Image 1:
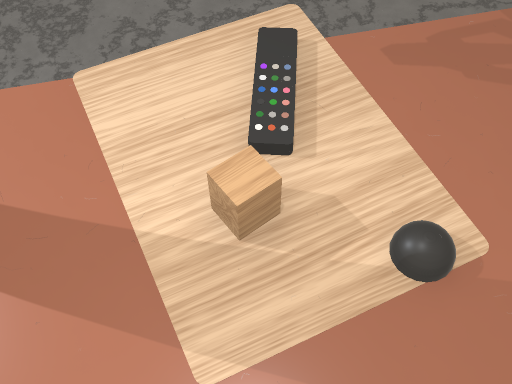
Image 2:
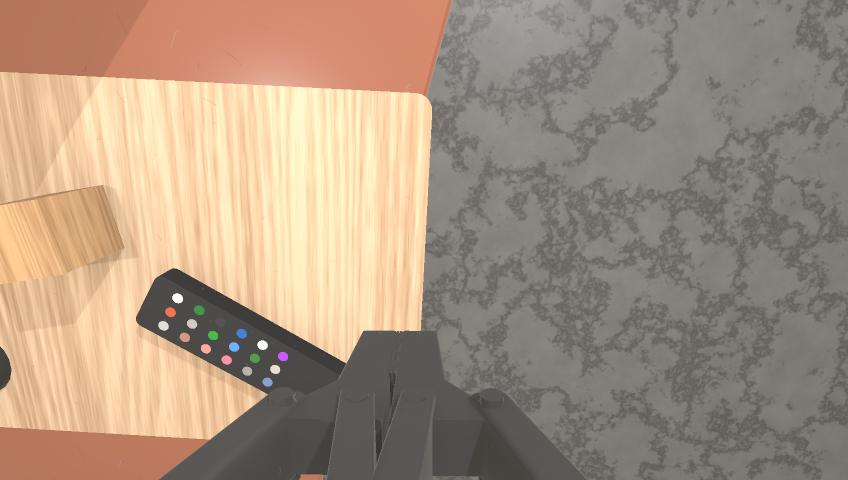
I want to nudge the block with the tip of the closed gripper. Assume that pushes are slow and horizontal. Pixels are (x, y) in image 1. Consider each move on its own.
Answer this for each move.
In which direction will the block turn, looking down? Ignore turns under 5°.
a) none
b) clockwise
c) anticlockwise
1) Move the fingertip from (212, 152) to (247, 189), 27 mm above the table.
b
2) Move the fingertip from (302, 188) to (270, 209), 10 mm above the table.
b
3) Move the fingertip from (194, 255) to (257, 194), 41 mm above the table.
c
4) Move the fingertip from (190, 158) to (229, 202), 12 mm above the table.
c
